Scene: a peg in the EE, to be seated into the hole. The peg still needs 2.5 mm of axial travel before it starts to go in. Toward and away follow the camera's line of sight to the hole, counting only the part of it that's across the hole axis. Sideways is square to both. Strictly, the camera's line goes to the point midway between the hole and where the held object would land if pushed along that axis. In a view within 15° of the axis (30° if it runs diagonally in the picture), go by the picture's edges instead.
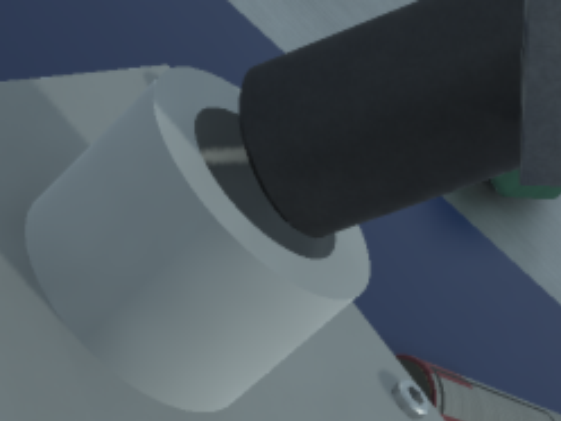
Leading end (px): (283, 154)
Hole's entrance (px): (267, 183)
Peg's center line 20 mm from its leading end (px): (491, 77)
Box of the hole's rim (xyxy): [194, 107, 335, 259]
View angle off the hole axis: 66°
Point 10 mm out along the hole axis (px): (347, 109)
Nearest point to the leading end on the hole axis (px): (286, 165)
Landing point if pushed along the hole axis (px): (264, 172)

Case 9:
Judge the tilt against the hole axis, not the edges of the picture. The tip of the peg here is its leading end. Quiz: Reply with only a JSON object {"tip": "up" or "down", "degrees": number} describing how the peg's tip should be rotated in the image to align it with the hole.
{"tip": "down", "degrees": 19}

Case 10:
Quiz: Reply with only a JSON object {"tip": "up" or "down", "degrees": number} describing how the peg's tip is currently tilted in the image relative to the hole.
{"tip": "up", "degrees": 19}

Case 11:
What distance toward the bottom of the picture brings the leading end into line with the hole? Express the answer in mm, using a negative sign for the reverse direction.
+1

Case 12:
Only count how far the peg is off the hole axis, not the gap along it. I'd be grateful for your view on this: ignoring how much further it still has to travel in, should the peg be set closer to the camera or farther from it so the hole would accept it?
closer

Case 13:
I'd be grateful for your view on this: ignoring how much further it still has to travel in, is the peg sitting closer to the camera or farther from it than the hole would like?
farther
